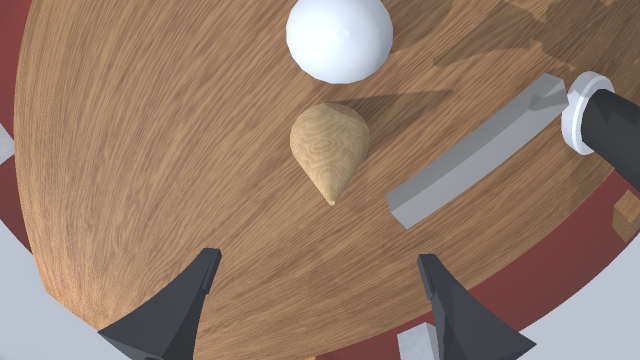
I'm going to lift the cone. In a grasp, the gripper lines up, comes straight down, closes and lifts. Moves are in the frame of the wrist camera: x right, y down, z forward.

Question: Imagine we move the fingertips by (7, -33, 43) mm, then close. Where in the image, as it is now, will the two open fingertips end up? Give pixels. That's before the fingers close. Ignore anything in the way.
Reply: (256, 180) and (405, 184)

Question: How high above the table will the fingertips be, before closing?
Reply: 59 mm

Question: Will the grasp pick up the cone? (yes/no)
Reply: yes

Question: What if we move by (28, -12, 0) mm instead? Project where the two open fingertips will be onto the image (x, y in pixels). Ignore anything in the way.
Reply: (279, 228) and (469, 228)

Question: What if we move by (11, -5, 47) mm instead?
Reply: (265, 225) and (408, 228)

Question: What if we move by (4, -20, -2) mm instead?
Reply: (225, 209) and (428, 214)

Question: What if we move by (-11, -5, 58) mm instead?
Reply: (236, 220) and (370, 225)
